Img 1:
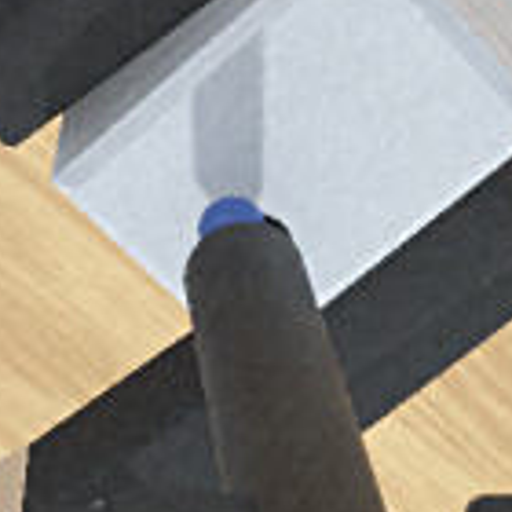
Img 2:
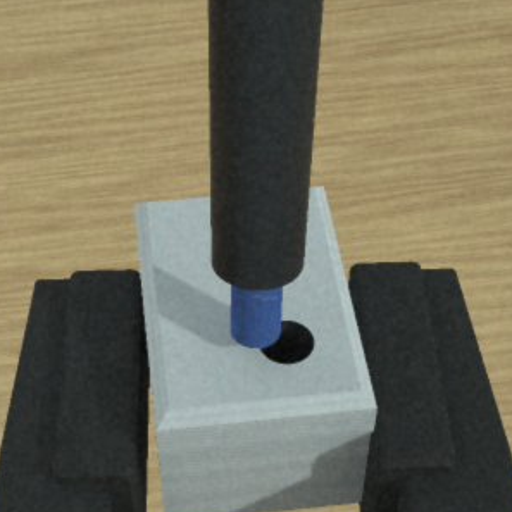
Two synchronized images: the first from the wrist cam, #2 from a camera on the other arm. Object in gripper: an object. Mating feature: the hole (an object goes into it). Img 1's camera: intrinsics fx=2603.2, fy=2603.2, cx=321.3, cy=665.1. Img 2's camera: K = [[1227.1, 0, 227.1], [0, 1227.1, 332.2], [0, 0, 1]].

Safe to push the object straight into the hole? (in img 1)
Not yet. Swing the object's back end 7° left and 5° away from the camera, pivoting on its leading end. Shift the object 2 mm right and 2 mm away from the camera. Then guide it straight in.
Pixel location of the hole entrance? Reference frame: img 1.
(256, 246)
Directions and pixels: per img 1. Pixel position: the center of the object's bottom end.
(231, 226)
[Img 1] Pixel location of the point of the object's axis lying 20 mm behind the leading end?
(268, 368)
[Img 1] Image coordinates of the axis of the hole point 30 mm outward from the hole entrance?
(245, 511)
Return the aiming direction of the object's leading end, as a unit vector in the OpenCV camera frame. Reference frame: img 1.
[-0.13, -0.54, 0.83]
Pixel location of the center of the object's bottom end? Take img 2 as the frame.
(255, 332)
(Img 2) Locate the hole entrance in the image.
(286, 342)
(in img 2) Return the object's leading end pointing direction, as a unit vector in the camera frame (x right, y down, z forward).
[-0.01, 0.74, 0.67]
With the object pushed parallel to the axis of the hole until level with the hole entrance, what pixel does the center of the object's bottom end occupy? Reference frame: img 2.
(255, 342)
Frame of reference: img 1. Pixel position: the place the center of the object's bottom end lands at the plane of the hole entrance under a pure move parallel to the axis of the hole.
(231, 216)
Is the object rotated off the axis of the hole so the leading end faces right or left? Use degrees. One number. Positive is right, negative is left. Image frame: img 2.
-1
